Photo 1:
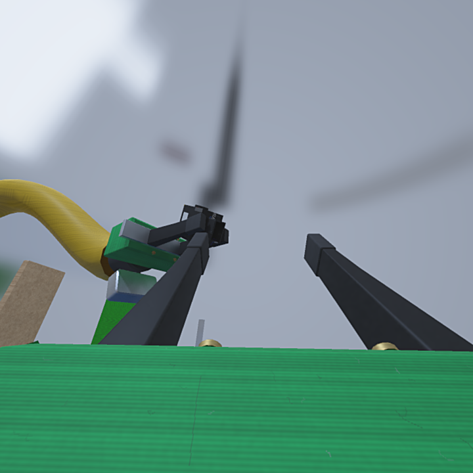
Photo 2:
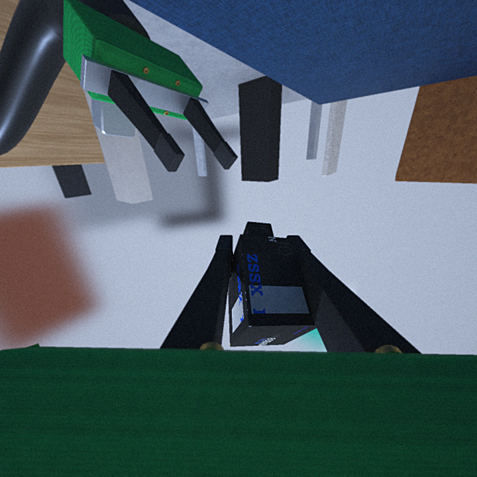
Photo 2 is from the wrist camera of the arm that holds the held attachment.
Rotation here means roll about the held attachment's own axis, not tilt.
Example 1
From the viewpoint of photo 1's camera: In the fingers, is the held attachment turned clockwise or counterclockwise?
Counterclockwise

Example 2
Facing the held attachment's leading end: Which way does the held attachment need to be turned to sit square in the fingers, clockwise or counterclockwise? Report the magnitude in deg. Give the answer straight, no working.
Clockwise, 13 degrees
